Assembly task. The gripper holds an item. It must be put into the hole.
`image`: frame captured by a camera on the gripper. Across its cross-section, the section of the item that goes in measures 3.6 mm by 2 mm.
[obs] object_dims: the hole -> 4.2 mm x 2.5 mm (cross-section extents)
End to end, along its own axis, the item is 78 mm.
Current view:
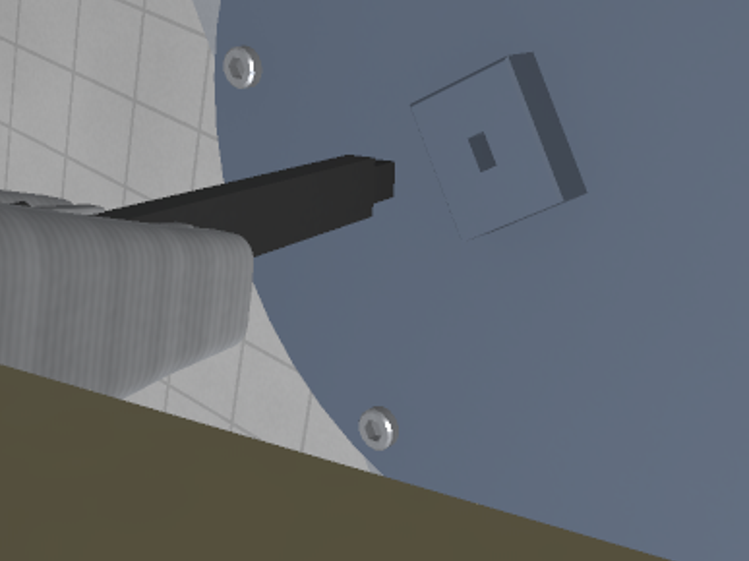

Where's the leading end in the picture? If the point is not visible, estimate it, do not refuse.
(386, 178)

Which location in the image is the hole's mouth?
(482, 151)

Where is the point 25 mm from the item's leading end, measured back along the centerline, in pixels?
(239, 220)

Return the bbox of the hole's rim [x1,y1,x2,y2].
[467, 131, 496, 172]

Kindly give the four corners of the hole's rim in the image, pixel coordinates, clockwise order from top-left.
(467, 138), (483, 131), (496, 165), (480, 172)

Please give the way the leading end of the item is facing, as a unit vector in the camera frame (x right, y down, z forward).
[0.26, -0.12, 0.96]

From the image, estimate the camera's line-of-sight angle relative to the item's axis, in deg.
29°

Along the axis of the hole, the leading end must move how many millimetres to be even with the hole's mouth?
17.2 mm

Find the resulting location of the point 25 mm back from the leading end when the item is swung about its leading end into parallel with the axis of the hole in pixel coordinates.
(181, 230)

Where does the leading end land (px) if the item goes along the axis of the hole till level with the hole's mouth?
(489, 151)

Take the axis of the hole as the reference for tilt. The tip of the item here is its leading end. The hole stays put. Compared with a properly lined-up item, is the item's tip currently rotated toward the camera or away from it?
The tip is rotated 14° away from the camera.

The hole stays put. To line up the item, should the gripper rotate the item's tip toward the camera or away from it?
Rotate the tip 14° toward the camera.

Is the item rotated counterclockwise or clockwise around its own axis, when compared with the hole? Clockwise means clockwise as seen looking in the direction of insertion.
clockwise

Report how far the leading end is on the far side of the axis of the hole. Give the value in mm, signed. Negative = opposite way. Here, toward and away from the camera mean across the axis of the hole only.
-1.0

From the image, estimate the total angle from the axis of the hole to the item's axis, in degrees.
14°
